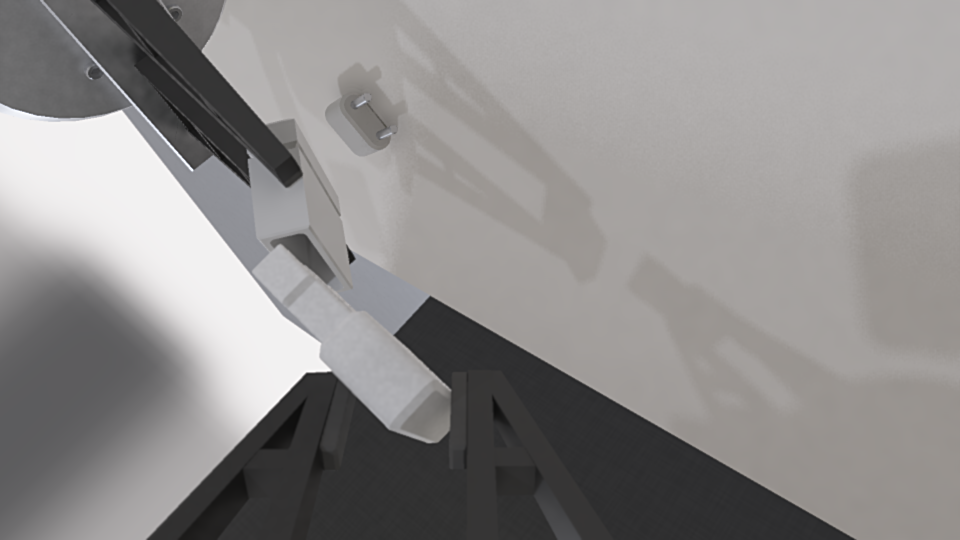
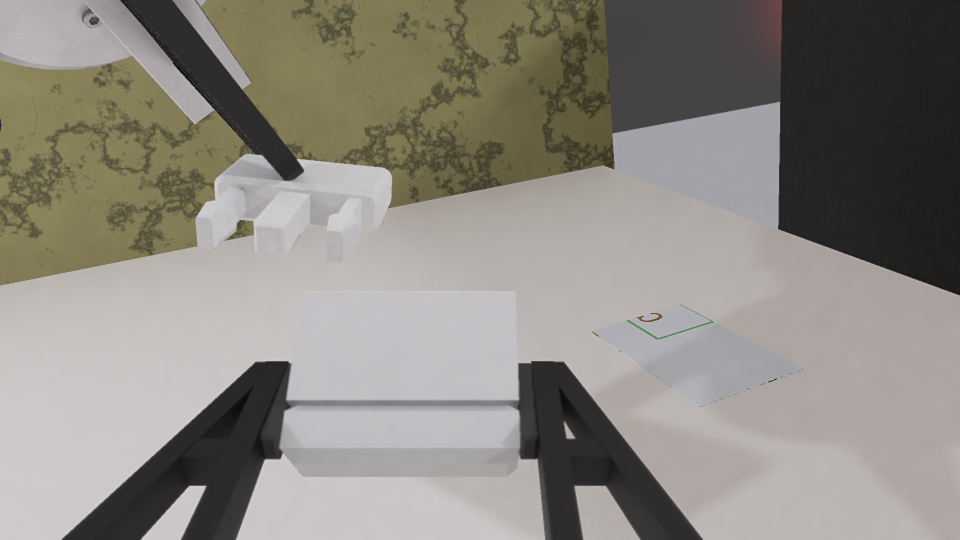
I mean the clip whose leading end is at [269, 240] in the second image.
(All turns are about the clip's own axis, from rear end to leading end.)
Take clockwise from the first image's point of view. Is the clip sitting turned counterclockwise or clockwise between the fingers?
counterclockwise
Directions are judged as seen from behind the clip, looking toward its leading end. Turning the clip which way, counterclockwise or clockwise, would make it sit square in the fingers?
clockwise
